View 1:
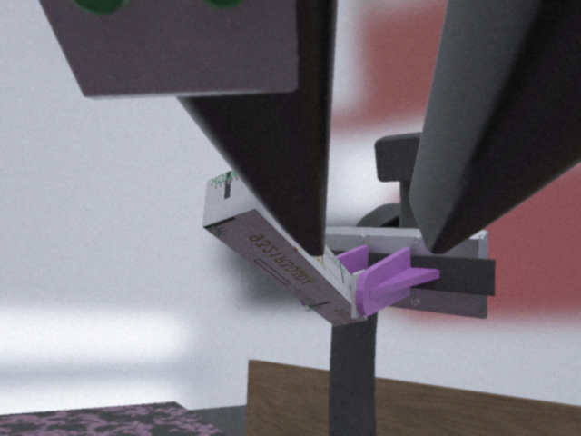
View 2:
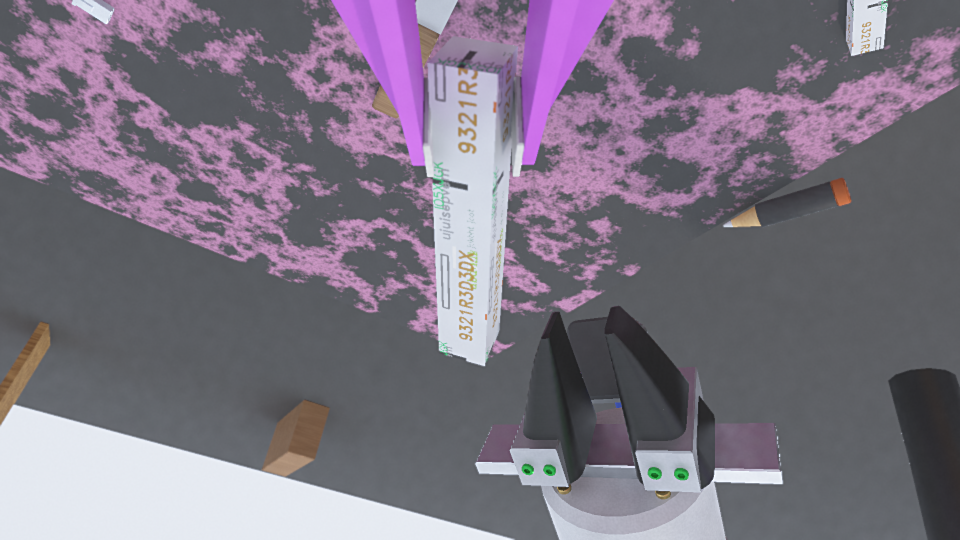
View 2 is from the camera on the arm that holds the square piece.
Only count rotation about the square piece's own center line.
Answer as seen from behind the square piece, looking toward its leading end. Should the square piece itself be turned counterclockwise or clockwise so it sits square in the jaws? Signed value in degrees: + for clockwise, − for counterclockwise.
-20
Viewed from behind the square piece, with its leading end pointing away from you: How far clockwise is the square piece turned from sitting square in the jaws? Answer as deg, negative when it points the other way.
20
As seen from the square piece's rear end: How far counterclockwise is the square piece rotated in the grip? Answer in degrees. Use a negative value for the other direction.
-20
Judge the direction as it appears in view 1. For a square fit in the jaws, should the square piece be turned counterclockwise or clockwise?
clockwise
